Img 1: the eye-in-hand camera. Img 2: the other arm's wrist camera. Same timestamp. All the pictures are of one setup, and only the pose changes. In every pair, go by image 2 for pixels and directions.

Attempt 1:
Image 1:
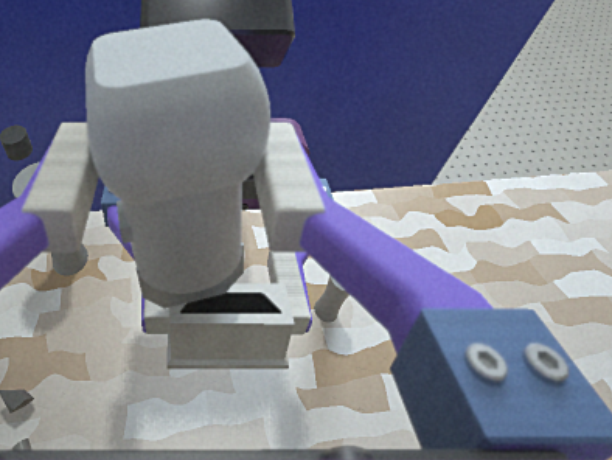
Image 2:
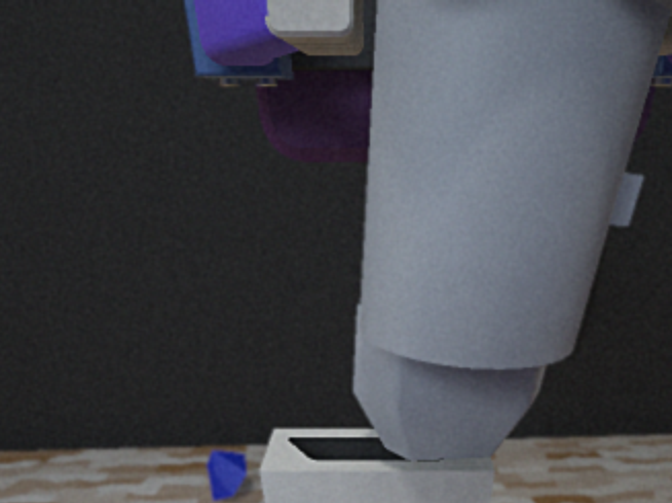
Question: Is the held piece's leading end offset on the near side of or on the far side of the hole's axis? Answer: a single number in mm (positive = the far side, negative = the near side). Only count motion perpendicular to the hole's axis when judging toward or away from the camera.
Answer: -2.0
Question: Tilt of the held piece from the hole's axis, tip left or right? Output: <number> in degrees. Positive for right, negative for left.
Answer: -5
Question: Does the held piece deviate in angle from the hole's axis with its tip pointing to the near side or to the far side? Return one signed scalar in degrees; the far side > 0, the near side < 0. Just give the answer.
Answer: 0
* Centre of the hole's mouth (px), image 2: [377, 448]
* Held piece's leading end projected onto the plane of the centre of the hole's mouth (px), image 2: [446, 455]

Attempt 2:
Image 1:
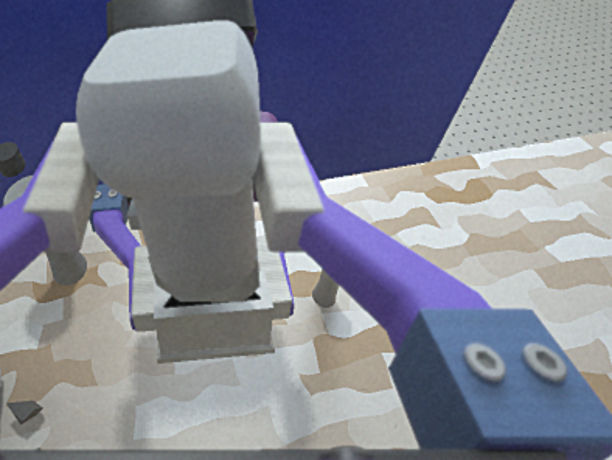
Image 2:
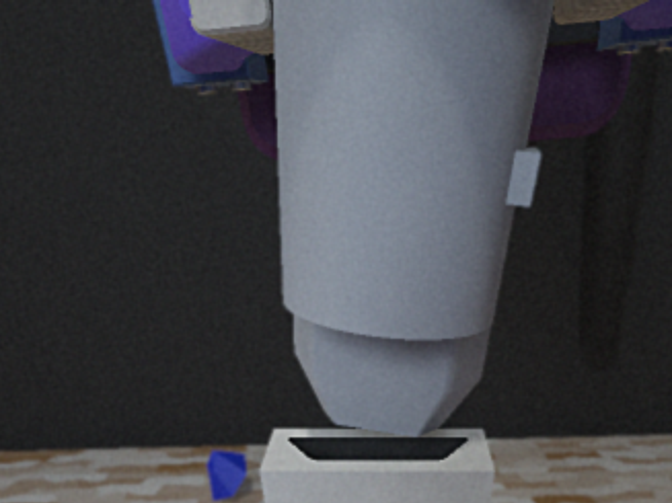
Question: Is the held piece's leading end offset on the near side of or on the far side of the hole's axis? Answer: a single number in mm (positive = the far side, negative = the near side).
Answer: 3.0
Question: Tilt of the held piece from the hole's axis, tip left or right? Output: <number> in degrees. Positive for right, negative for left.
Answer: -4
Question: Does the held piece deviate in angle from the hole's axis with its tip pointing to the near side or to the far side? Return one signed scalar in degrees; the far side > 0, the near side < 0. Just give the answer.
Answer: 1
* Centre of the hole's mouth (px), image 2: [377, 448]
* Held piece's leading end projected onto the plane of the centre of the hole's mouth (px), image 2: [379, 440]

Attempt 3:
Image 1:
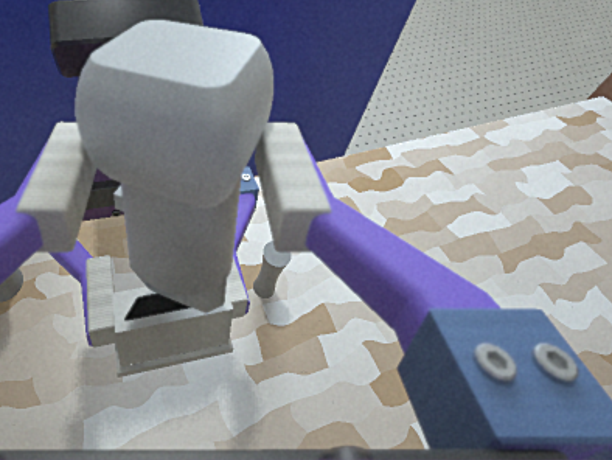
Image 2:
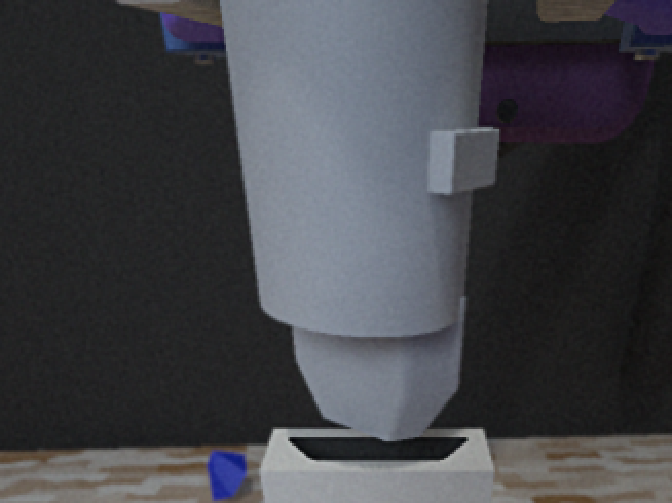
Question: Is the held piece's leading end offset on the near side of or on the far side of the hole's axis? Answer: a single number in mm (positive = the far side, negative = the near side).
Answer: 1.4
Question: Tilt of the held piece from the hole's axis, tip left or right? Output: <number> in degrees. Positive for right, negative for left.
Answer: 0
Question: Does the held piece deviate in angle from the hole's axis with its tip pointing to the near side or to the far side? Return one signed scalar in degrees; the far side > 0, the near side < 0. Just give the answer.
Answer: 1
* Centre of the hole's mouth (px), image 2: [377, 448]
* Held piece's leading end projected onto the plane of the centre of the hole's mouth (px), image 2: [363, 445]

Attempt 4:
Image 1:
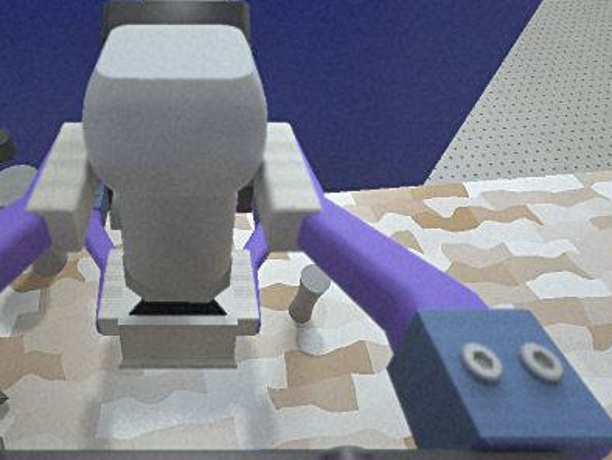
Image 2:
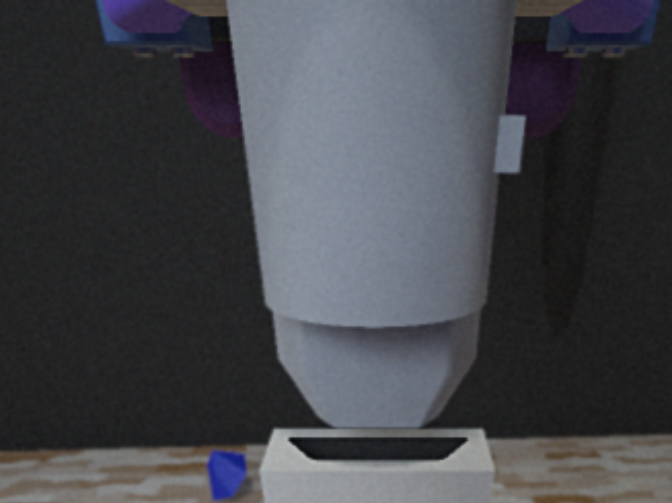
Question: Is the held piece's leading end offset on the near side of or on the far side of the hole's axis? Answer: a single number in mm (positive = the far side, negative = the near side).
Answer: 0.0
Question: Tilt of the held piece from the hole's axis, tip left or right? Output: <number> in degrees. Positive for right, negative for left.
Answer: 0
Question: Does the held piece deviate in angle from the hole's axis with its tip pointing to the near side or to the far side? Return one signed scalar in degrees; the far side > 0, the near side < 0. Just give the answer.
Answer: 0
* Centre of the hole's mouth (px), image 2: [377, 448]
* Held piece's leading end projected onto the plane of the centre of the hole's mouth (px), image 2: [377, 448]

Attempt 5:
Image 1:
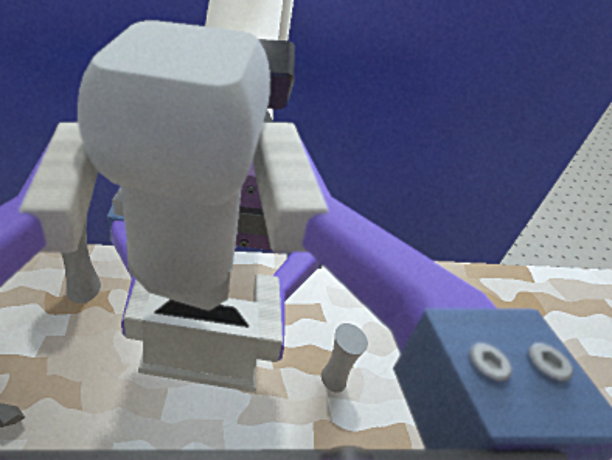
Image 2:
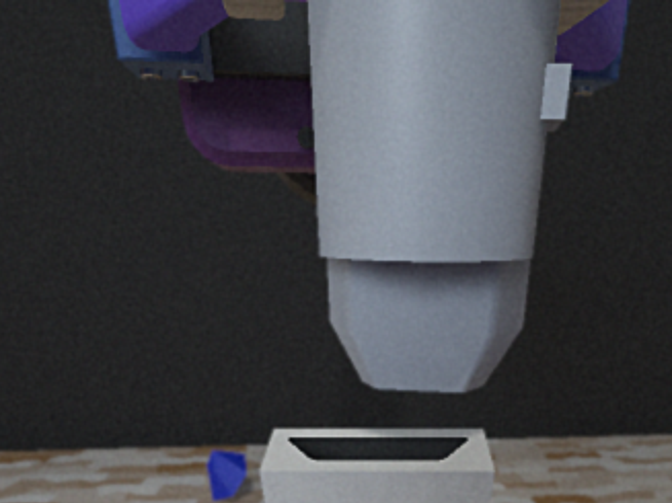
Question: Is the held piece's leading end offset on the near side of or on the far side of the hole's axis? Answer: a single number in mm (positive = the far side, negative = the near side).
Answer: 4.1
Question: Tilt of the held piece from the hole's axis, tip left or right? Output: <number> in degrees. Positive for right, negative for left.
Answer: 0
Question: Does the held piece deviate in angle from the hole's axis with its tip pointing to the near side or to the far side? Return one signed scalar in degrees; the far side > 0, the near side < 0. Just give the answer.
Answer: -9
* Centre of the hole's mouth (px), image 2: [377, 448]
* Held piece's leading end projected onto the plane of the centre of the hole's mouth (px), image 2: [418, 438]

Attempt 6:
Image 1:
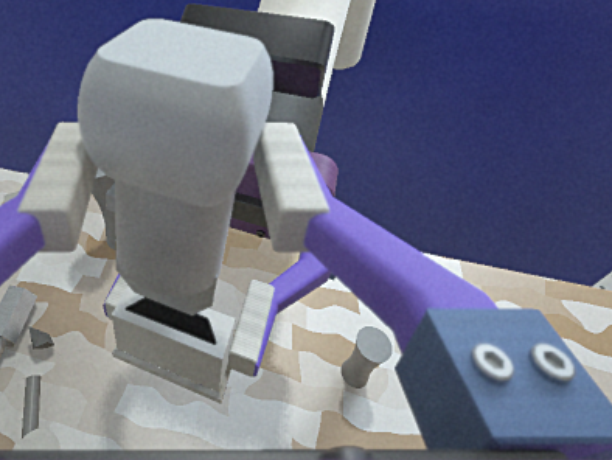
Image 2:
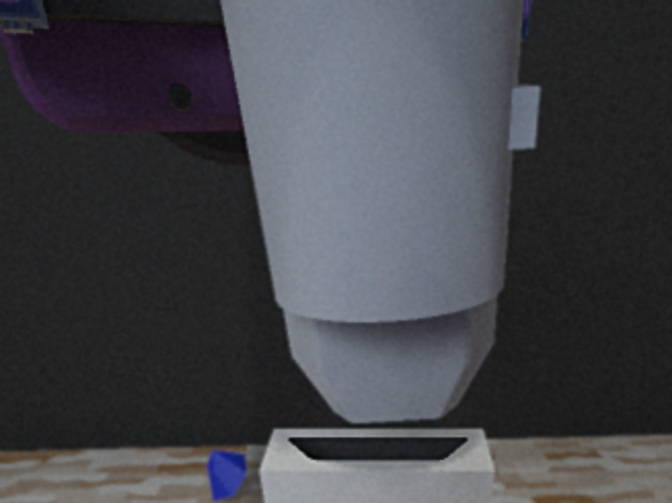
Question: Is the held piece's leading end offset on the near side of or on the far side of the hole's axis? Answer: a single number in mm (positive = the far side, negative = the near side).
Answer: -1.1
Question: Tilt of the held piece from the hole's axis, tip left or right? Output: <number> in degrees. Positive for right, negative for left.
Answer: 3
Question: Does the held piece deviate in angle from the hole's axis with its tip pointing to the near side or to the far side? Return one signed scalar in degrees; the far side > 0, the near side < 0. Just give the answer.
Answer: 2
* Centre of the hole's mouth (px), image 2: [377, 448]
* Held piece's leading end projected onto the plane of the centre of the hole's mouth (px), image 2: [395, 451]
